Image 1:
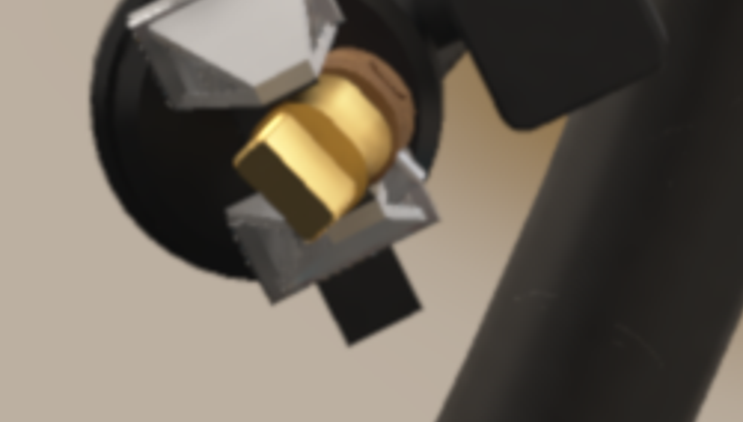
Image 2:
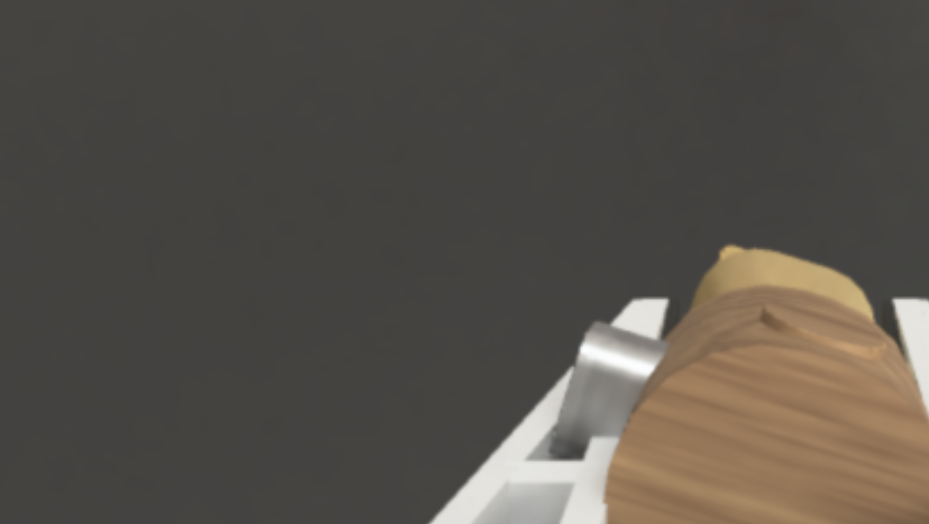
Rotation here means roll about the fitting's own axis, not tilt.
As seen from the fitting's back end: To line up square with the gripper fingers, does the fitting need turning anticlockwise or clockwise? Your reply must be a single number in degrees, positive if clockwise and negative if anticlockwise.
-17
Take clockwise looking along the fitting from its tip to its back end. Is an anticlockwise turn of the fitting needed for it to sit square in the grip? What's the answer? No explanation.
no
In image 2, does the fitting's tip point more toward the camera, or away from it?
away
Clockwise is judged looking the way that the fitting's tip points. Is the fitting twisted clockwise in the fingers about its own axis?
yes
